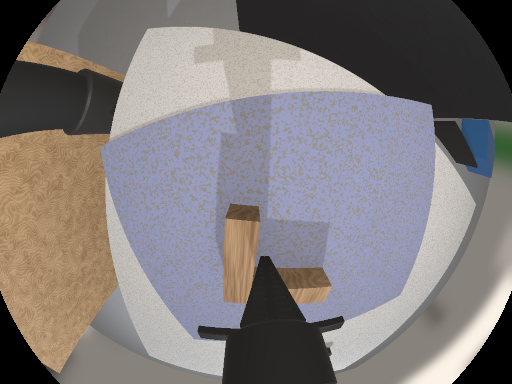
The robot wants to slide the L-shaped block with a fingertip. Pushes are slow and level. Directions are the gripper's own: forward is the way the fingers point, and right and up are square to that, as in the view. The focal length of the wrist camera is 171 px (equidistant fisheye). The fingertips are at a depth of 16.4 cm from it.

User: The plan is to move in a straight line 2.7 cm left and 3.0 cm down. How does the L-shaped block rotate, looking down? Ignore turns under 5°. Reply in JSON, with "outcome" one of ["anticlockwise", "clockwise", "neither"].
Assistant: {"outcome": "anticlockwise"}

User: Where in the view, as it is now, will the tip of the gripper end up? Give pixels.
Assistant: [240, 278]
